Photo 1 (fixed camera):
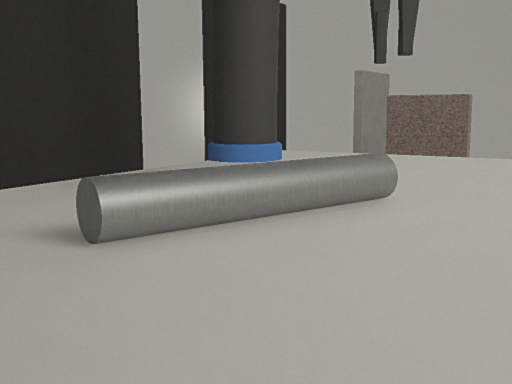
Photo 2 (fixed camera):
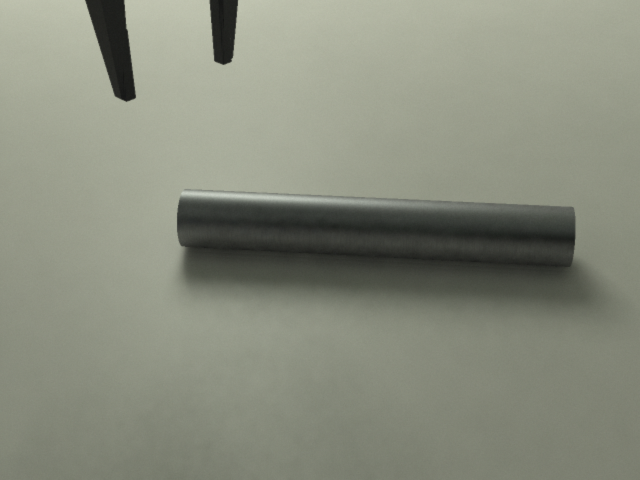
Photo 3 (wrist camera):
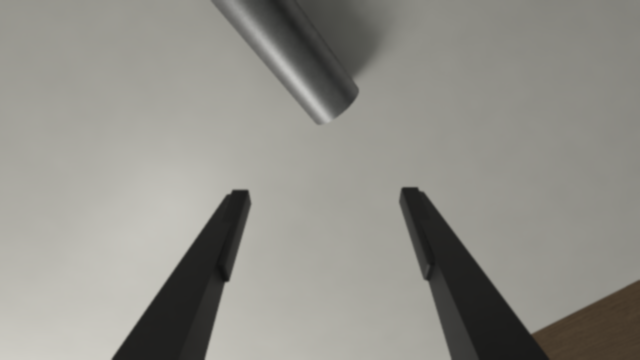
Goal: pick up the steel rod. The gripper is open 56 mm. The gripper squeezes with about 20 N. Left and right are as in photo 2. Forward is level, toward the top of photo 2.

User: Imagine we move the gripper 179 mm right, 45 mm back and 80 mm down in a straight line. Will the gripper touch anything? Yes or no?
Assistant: Yes
